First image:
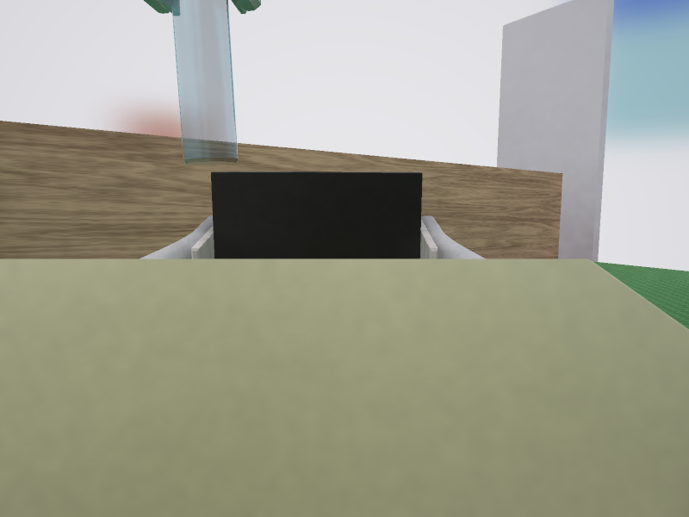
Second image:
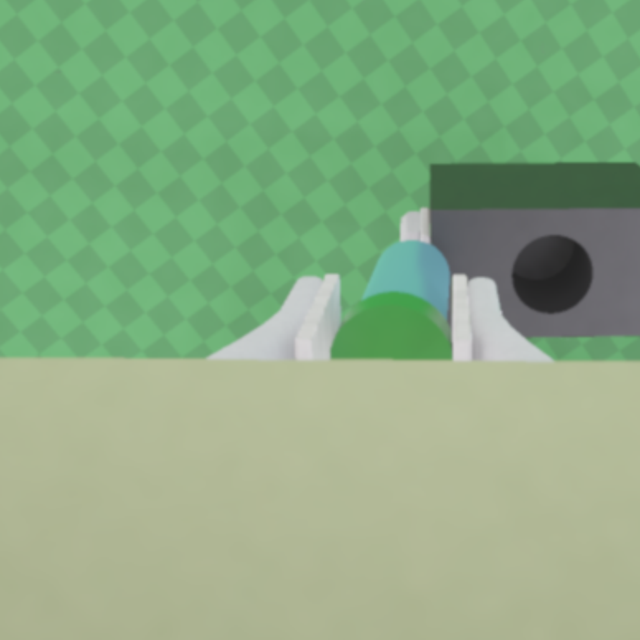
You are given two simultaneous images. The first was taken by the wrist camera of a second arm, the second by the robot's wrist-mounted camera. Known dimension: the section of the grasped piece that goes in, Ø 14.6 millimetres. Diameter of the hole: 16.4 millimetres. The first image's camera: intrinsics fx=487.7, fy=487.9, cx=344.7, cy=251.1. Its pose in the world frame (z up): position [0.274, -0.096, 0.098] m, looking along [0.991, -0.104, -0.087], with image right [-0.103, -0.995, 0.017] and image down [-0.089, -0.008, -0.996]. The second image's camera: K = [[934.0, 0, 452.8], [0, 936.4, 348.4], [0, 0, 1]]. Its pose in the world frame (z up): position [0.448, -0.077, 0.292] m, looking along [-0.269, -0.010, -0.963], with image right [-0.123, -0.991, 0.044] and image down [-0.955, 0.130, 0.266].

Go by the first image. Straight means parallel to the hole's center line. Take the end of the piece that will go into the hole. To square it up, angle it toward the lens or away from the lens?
Away from the lens

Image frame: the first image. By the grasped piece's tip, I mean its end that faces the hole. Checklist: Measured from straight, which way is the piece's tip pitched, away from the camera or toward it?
The tip is pitched 3° toward the camera.

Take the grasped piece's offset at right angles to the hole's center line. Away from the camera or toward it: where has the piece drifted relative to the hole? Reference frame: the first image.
Away from it

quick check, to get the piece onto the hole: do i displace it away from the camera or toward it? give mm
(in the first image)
toward the camera, 6 mm

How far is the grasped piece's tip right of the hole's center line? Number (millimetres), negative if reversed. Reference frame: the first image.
-27

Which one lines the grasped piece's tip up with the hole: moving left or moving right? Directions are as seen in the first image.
right

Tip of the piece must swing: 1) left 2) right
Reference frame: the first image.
1

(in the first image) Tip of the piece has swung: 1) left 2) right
2
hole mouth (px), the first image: (312, 171)
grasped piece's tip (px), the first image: (211, 163)
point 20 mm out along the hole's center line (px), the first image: (311, 96)
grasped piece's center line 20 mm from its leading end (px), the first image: (206, 88)
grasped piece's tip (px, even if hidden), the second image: (412, 275)
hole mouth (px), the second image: (552, 274)
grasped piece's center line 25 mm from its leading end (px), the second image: (405, 307)
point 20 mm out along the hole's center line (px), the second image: (566, 304)
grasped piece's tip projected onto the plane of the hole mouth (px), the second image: (412, 272)
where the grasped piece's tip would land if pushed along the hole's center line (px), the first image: (211, 171)

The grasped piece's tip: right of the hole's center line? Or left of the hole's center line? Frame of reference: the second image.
left

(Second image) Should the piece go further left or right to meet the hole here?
right

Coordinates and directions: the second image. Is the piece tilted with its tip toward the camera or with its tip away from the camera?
It's tilted 3° with its tip away from the camera.

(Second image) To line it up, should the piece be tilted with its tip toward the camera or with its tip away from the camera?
Tilt it 3° with its tip toward the camera.
